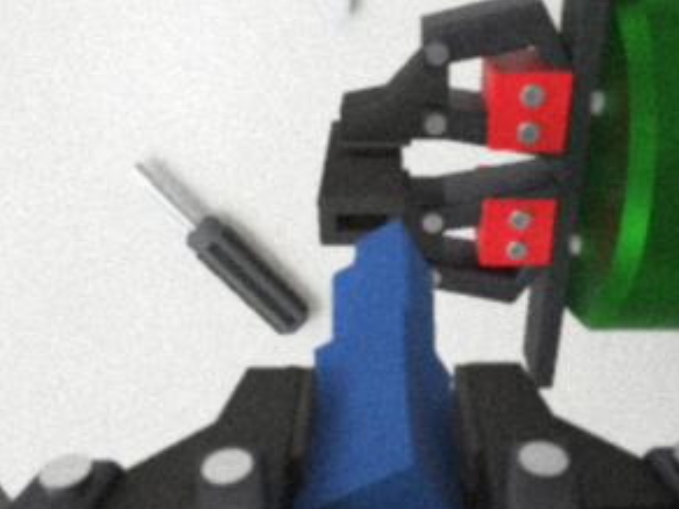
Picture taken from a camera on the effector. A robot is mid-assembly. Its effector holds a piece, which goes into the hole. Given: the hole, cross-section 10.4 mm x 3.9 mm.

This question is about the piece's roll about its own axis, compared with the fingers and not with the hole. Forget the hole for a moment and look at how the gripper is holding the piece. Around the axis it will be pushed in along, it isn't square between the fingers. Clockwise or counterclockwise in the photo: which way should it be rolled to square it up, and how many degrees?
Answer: clockwise, 30 degrees

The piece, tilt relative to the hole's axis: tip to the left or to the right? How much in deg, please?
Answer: 0 deg

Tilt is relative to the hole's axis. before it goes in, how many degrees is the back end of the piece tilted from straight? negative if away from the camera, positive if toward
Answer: +3°

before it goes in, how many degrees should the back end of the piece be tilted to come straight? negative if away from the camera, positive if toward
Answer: -3°

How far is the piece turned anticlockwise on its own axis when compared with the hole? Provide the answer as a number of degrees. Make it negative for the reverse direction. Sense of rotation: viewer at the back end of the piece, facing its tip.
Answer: 30

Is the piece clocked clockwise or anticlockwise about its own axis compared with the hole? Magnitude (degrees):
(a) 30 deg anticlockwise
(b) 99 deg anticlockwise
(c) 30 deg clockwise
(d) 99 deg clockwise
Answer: a

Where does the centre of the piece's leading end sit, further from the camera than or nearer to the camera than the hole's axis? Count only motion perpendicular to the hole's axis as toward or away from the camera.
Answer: Further

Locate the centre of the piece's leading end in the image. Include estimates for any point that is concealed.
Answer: (382, 234)

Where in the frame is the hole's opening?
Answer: (362, 222)

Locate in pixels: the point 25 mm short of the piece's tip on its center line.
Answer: (383, 297)

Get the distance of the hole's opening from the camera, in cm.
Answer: 13.9 cm

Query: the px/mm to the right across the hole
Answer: 5.1

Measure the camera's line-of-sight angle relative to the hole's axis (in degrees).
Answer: 26

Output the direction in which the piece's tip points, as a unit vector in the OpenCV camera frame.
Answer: [-0.03, -0.50, 0.87]

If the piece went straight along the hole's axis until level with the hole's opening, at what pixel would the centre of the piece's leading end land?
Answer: (382, 231)
